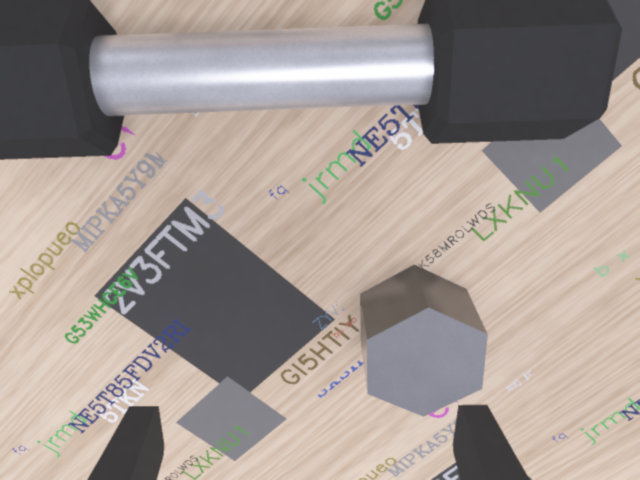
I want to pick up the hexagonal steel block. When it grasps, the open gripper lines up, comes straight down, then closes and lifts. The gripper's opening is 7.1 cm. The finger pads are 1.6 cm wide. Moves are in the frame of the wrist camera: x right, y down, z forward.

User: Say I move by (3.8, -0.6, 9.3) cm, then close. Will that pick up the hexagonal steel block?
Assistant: Yes.

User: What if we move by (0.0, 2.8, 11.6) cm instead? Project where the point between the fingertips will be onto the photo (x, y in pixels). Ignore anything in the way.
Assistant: (314, 405)

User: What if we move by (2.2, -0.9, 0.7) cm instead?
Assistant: (397, 381)

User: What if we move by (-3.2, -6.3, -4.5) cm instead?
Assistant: (110, 128)

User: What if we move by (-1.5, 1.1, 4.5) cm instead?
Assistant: (264, 414)
